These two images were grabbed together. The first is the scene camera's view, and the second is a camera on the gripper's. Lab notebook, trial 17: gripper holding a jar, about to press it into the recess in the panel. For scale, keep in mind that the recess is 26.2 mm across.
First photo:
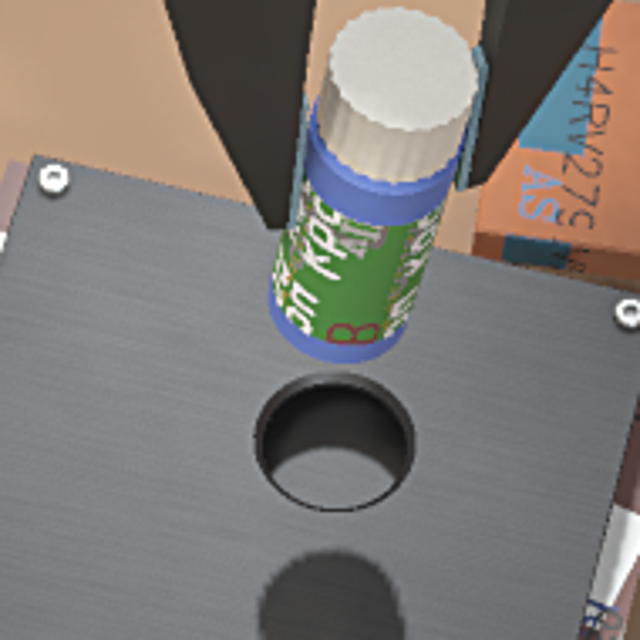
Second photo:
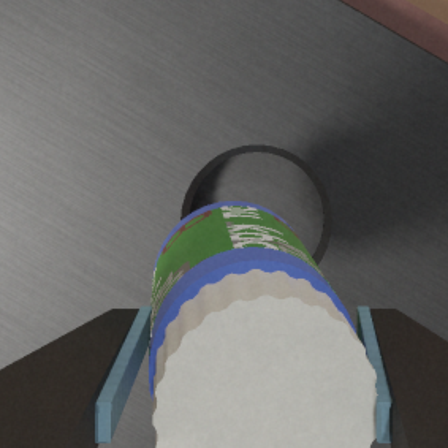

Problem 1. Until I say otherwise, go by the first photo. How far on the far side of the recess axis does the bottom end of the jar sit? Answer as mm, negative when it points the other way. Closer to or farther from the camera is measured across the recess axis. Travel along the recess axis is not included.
-2

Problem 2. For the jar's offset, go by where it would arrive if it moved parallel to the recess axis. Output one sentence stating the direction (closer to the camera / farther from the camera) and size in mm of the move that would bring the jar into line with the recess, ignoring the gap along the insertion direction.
Move it 2 mm farther from the camera.

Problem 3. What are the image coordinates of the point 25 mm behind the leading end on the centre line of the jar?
(362, 216)

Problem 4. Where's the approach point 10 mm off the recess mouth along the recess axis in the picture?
(338, 410)

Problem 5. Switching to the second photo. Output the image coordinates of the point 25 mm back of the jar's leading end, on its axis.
(242, 319)

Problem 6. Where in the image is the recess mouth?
(256, 221)

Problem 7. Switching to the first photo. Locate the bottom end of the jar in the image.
(336, 311)

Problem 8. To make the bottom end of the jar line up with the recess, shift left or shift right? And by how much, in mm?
2 mm right

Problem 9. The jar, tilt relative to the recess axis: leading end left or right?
left

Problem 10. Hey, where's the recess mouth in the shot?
(334, 441)

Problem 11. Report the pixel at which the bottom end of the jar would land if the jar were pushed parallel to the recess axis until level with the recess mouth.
(323, 451)

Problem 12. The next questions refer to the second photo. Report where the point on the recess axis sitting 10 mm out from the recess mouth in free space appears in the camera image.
(254, 229)

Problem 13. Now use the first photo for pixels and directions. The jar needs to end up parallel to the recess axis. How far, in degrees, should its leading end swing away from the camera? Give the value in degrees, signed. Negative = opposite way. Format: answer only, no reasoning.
2

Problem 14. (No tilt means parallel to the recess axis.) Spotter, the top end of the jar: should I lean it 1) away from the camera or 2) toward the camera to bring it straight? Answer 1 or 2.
2

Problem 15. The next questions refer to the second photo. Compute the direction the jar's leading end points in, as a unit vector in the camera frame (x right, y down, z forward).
[-0.14, 0.06, 0.99]

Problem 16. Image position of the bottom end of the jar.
(230, 276)

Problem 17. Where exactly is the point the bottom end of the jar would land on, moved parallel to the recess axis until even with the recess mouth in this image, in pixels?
(242, 228)
